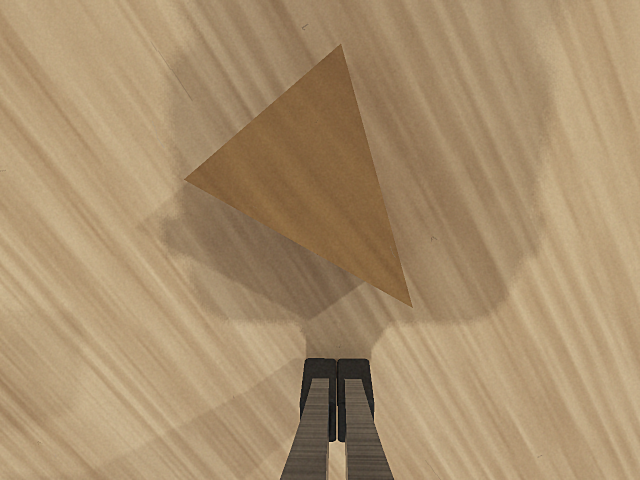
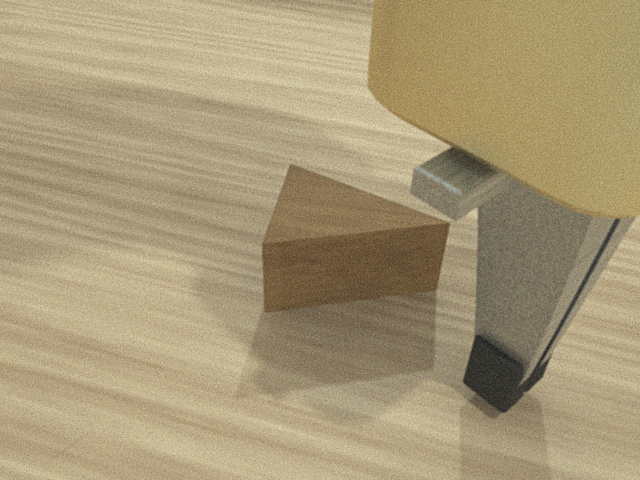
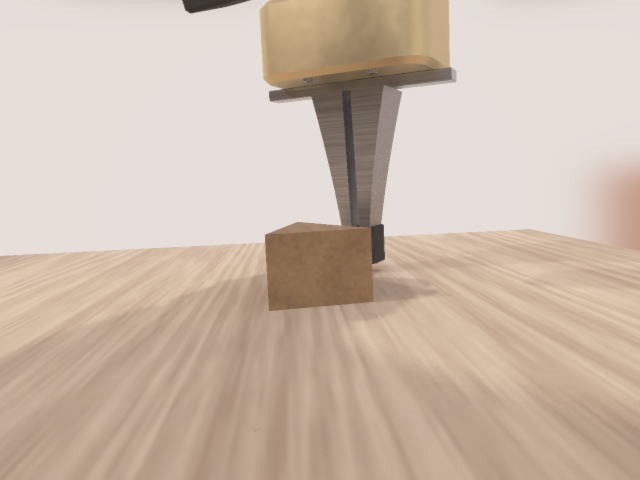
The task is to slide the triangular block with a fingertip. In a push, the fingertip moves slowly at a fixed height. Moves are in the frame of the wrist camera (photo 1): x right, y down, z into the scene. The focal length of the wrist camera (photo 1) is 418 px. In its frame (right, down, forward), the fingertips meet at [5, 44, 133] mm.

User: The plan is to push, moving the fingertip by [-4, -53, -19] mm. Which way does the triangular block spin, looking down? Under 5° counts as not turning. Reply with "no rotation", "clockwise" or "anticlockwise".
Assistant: anticlockwise

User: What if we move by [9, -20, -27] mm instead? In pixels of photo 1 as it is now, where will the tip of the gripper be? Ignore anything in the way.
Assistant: [378, 335]

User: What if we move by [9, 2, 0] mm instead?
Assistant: [364, 382]

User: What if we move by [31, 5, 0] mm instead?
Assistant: [432, 391]
